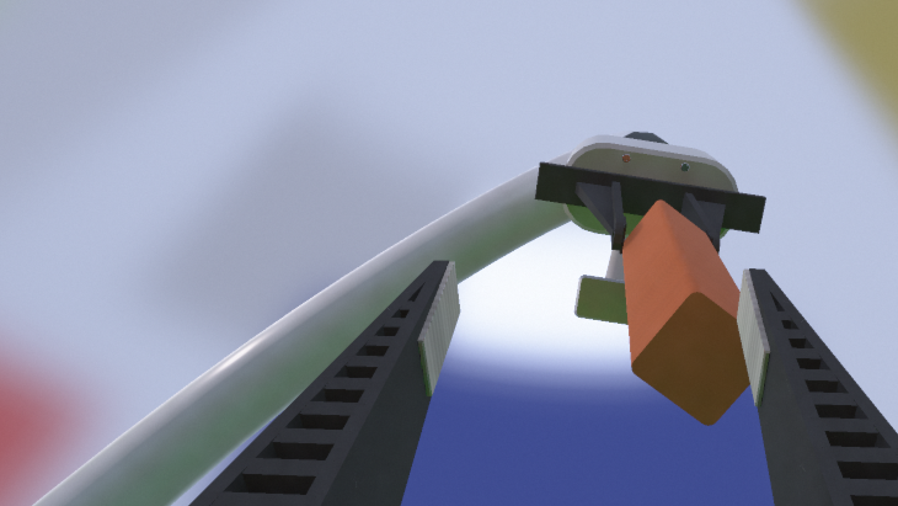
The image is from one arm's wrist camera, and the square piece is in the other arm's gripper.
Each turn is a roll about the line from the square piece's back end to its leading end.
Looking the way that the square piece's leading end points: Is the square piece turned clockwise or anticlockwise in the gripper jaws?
anticlockwise
